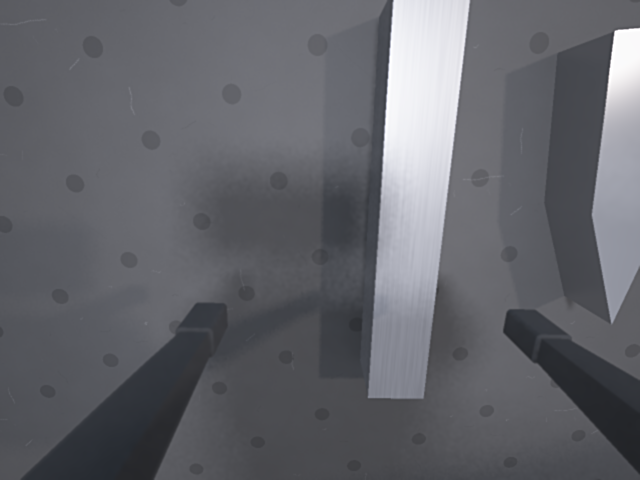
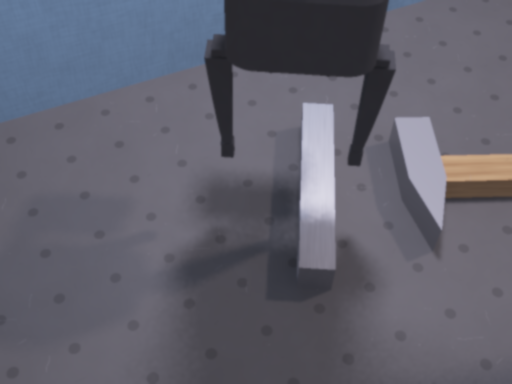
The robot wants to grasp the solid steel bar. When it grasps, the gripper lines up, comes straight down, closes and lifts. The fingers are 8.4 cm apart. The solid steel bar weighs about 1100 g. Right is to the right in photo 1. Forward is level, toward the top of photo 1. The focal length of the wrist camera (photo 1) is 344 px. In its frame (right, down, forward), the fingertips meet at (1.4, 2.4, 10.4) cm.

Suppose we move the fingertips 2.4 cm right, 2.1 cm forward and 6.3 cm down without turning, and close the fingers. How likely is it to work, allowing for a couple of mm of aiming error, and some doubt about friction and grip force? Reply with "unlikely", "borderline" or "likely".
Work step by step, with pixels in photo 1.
Open fingertips: (310, 209) and (489, 214)
Their height above the table: 1.2 cm
Way in: clear.
The fingers overlap it by 1.9 cm from their tips.
Width at the pads: 2.6 cm
Once gripped, the pads press on it head-on.
Weight: about 1100 g
Center of mass: (402, 217), 0.2 cm horizontally from the middle of where it's gripped
The pads can hold that.
Answer: likely

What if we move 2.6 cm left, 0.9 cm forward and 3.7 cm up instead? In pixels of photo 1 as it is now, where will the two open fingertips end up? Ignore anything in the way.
(39, 368) and (481, 376)

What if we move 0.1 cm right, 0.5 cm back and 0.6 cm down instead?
(236, 322) and (495, 327)
